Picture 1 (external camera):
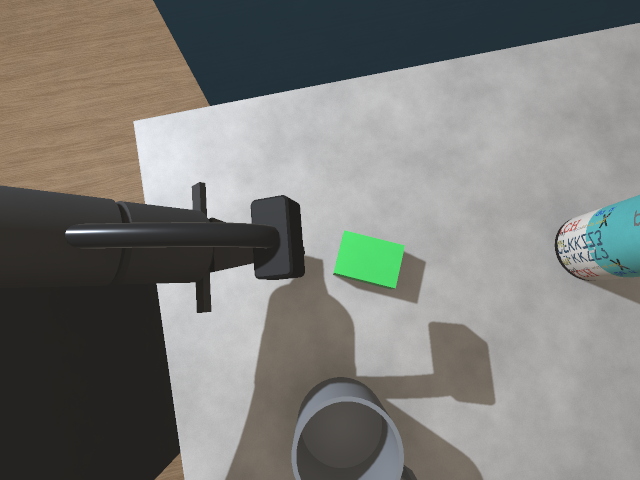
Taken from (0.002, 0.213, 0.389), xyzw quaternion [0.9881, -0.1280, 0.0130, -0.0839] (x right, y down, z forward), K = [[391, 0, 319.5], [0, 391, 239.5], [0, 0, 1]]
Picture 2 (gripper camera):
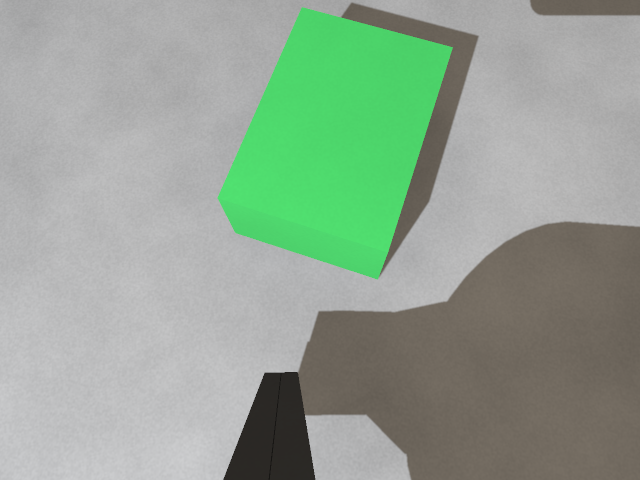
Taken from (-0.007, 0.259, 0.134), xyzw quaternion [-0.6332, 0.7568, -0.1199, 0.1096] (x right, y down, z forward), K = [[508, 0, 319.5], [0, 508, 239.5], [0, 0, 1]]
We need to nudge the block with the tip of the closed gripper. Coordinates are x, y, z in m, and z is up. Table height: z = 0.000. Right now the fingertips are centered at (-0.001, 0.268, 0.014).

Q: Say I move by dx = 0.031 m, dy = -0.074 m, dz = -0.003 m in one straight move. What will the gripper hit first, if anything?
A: Nothing

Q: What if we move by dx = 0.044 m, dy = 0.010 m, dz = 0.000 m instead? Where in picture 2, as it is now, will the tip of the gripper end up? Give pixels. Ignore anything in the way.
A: (216, 220)

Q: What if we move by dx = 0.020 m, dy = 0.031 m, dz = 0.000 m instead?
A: (139, 326)

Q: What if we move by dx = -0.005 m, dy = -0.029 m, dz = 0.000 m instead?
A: (412, 390)

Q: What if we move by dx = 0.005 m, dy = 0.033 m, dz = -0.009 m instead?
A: (150, 393)

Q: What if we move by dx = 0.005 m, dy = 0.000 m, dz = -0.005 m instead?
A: (281, 368)
